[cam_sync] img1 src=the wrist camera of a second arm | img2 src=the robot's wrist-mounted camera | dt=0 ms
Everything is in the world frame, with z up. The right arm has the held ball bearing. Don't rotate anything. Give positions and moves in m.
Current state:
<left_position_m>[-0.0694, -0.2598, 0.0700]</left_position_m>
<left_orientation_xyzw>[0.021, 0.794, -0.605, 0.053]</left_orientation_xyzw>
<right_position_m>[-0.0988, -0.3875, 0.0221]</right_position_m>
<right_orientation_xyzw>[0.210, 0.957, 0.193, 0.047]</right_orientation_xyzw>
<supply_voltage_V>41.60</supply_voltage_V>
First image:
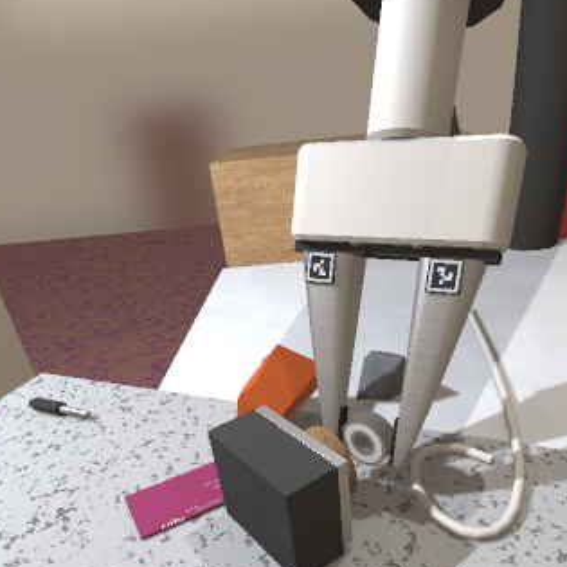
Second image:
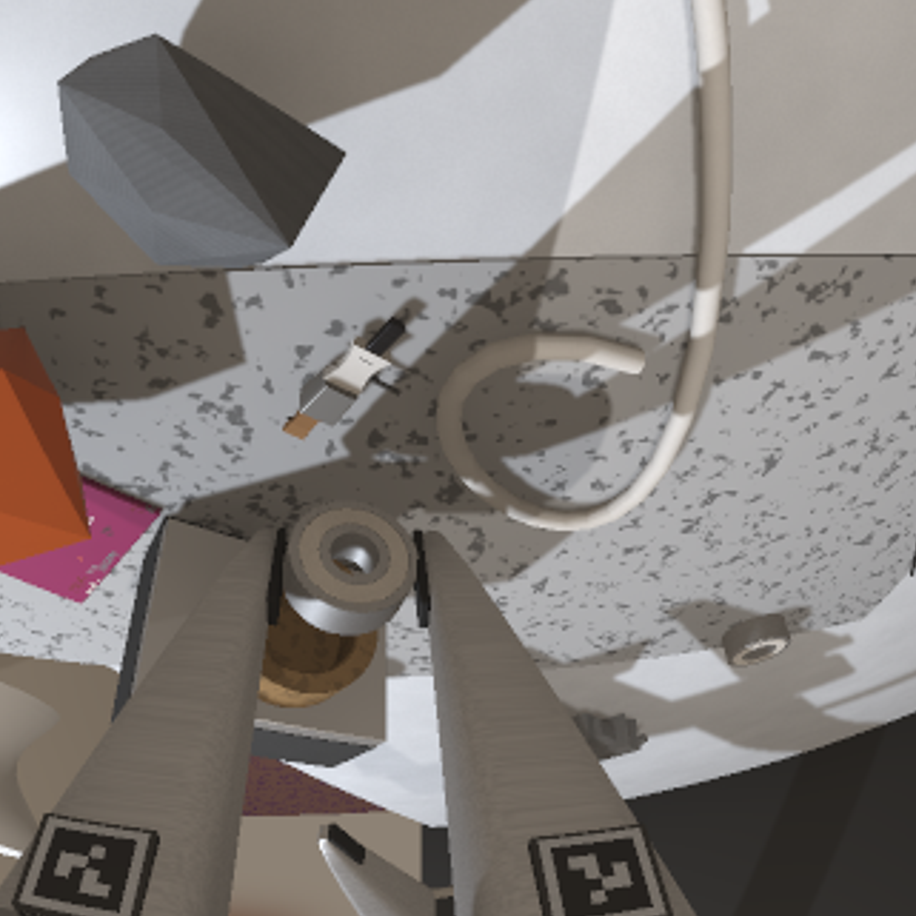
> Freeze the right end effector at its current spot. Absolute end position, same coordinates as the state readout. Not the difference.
[-0.0988, -0.3875, 0.0221]

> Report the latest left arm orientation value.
[0.021, 0.794, -0.605, 0.053]
